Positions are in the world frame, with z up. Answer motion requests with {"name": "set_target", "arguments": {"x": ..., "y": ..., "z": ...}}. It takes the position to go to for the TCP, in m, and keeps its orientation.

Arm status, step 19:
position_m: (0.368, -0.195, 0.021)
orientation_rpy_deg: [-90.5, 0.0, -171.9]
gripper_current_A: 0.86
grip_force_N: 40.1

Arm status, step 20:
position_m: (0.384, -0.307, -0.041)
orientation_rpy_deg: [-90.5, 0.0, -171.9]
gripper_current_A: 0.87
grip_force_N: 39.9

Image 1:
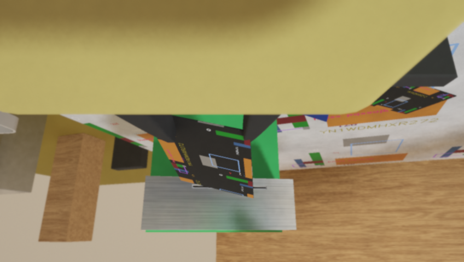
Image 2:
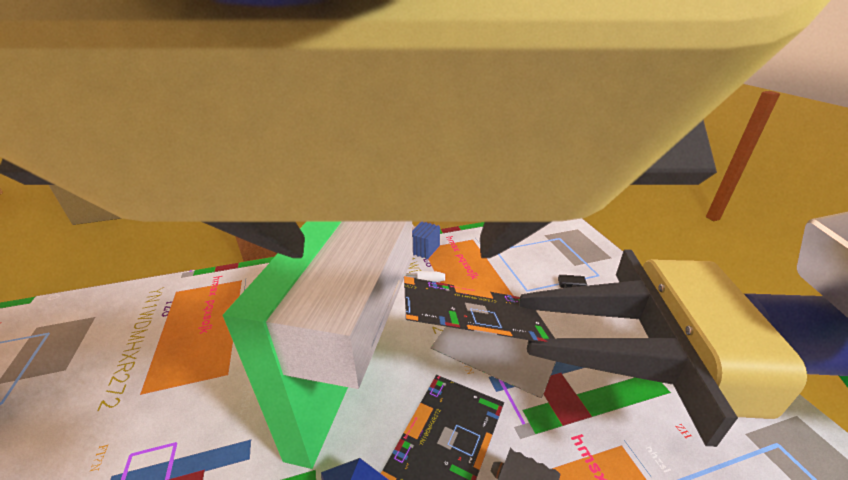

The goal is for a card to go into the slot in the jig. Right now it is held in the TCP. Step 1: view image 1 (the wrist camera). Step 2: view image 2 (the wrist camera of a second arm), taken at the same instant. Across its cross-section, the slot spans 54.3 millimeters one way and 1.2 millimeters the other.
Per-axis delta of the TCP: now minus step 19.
(0.016, -0.112, -0.062)

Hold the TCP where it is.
{"name": "set_target", "arguments": {"x": 0.384, "y": -0.307, "z": -0.041}}
